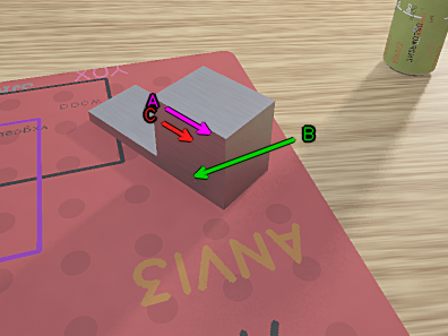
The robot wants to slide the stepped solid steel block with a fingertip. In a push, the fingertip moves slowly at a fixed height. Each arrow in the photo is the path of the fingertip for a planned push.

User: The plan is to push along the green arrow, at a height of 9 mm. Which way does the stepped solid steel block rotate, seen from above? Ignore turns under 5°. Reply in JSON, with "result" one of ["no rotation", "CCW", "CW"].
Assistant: {"result": "CW"}
